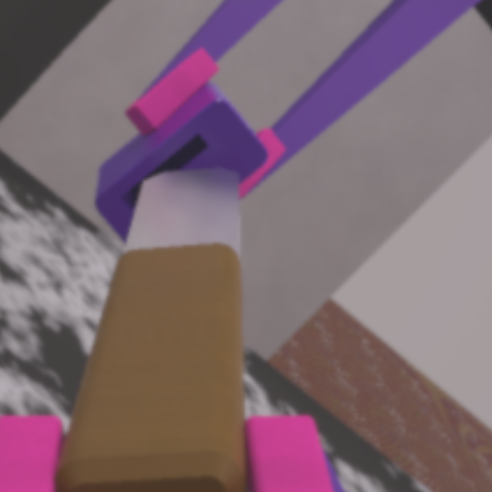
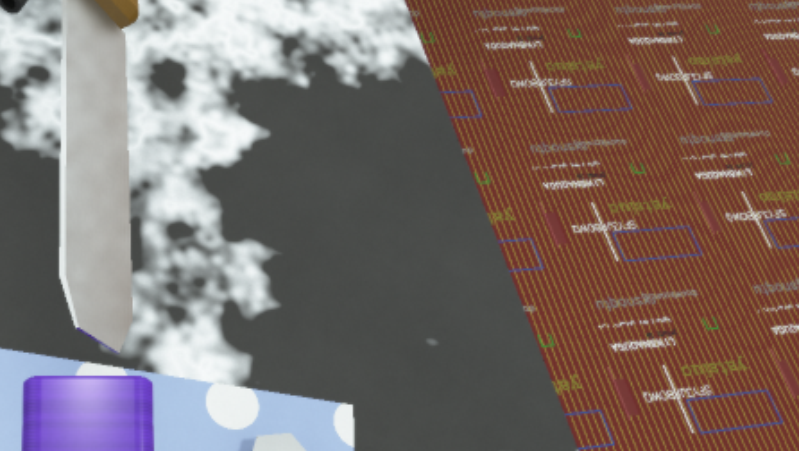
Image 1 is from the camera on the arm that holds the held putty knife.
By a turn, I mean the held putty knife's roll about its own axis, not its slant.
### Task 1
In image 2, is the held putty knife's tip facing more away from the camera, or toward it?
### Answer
toward
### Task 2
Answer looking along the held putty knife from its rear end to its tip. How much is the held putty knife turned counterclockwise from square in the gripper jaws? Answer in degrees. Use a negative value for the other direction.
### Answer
6
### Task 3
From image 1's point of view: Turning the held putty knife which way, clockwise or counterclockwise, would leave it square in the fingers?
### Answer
clockwise
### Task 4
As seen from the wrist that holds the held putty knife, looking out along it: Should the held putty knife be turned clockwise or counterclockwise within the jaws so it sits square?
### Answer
clockwise
